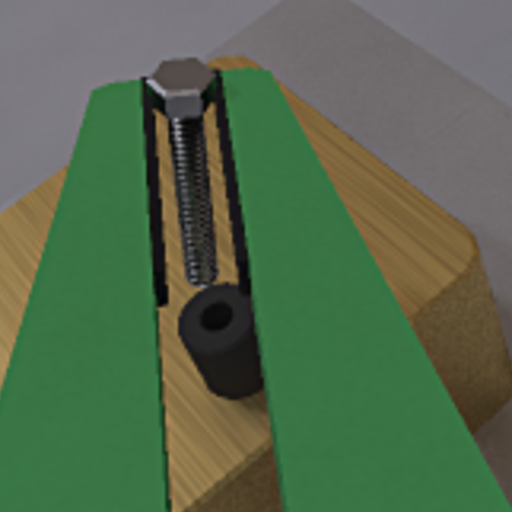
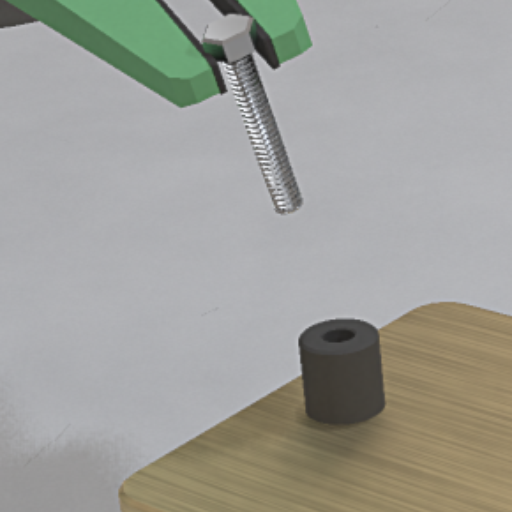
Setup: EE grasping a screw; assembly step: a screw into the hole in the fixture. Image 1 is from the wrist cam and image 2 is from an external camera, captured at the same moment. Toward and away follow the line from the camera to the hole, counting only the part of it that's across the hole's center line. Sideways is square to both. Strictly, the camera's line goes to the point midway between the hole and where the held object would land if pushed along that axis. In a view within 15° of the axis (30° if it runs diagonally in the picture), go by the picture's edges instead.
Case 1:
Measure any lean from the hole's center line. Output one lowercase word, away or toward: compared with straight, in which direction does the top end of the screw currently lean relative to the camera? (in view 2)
toward
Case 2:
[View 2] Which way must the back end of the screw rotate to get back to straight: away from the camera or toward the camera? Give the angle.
Away from the camera, 11°
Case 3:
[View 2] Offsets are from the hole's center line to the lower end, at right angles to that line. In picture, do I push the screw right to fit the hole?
Yes
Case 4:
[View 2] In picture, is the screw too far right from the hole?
No
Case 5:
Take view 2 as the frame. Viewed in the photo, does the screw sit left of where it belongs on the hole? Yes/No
Yes
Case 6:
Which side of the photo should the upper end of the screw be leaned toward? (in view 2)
The right.
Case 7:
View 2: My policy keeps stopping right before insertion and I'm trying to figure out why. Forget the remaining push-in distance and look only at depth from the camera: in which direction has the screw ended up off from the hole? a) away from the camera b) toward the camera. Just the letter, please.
a
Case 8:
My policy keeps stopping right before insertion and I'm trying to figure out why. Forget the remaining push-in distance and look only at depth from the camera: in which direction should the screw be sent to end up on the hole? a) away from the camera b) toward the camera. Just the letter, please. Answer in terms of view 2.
b
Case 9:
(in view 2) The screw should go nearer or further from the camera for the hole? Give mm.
Nearer, 6 mm.
